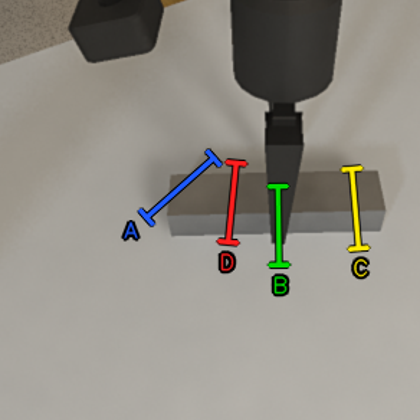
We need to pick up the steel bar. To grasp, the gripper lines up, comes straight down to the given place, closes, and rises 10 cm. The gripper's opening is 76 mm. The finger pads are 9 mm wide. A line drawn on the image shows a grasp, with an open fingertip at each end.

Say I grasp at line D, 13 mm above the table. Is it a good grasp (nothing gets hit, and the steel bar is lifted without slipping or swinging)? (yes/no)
no
